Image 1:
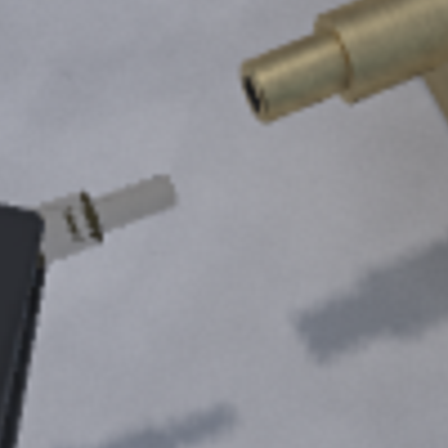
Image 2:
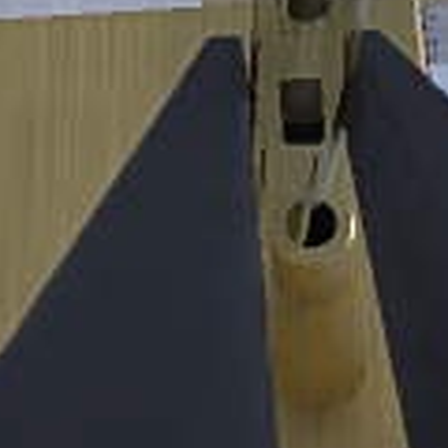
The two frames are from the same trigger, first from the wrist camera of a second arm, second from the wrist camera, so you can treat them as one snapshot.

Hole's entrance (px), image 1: [252, 94]
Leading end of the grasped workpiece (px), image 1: [170, 190]
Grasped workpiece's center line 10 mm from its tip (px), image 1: [105, 212]
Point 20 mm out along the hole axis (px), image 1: [123, 147]
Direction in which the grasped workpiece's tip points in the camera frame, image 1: [0.92, -0.36, 0.19]
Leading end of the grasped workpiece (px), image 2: [280, 232]
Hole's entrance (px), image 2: [311, 223]
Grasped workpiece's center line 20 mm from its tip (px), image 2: [292, 134]
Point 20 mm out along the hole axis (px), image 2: [307, 141]
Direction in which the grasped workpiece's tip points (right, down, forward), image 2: [-0.04, 0.53, 0.84]
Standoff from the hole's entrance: 16.1 mm
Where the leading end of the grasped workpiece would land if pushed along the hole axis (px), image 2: [285, 291]
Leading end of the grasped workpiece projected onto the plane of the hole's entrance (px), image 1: [273, 147]
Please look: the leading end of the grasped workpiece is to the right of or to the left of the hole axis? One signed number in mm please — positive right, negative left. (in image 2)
-3.1
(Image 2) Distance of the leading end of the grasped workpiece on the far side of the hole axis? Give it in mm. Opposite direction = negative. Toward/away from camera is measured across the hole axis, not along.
-7.4
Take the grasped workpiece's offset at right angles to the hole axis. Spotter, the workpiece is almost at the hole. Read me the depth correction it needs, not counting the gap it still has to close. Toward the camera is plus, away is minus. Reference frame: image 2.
-7.4 mm
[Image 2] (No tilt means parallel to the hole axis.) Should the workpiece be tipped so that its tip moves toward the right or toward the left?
Its tip should move toward the right.
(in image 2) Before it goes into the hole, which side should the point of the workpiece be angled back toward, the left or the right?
It should be angled back toward the right.
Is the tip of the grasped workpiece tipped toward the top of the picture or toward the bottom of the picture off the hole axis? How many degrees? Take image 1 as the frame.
3 degrees down
